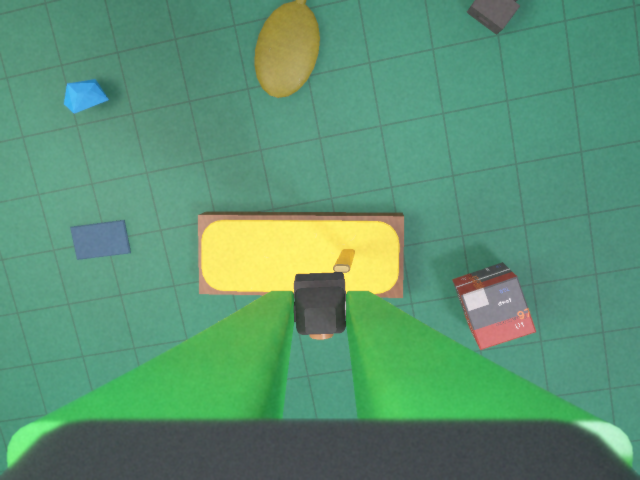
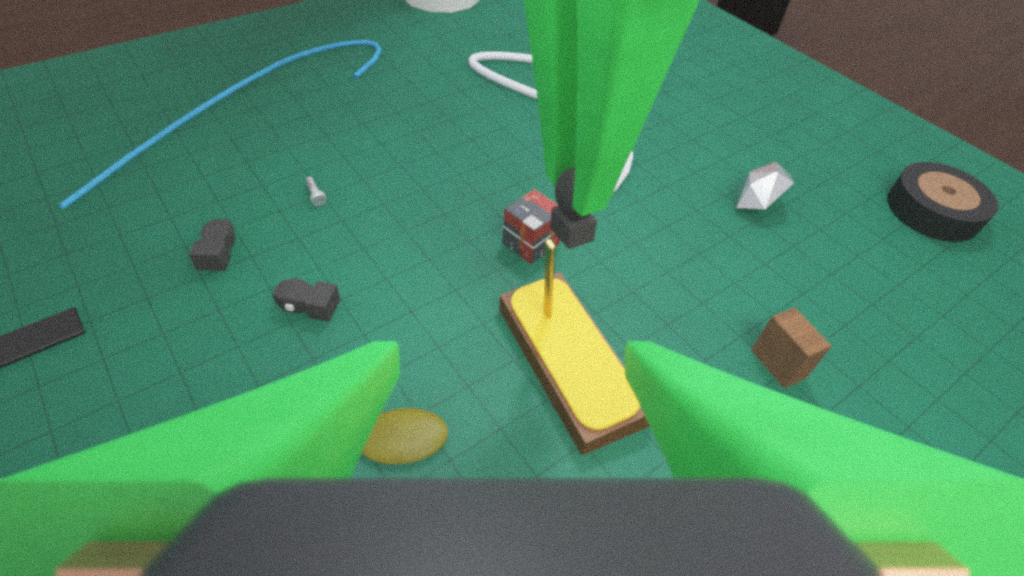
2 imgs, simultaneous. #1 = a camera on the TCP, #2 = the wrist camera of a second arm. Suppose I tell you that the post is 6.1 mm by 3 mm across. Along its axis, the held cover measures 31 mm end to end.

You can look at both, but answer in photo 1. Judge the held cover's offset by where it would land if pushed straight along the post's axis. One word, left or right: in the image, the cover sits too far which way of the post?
left

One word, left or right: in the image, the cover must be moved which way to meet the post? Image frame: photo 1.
right

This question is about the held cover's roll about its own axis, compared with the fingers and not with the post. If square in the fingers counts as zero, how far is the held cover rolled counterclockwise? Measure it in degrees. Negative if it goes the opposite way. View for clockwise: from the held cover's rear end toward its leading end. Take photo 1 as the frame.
2

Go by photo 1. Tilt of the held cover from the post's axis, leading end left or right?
left

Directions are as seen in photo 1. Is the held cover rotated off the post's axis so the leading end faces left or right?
left

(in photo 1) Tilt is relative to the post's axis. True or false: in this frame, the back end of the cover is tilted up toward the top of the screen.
False

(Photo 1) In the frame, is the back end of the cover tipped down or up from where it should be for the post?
down

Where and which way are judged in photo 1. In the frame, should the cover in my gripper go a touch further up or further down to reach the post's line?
up

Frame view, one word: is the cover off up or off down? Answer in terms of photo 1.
down

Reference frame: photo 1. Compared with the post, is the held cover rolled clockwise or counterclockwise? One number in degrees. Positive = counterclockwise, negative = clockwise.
2

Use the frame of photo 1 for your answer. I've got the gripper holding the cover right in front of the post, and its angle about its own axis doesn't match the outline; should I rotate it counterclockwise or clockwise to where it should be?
Rotate it 2° clockwise.
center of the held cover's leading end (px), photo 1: [320, 291]
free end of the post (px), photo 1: [341, 268]
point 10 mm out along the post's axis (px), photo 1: [339, 272]
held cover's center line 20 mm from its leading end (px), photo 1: [320, 309]
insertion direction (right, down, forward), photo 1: [0.09, -0.09, 0.99]
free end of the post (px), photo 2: [550, 243]
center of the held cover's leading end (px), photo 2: [571, 234]
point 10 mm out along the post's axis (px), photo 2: [551, 227]
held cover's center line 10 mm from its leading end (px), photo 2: [573, 216]
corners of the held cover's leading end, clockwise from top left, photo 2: [549, 228], [575, 219], [595, 241], [568, 250]
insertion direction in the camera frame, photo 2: [0.02, 0.62, 0.79]
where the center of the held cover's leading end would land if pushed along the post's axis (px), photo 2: [570, 248]
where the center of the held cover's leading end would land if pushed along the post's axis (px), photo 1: [322, 287]
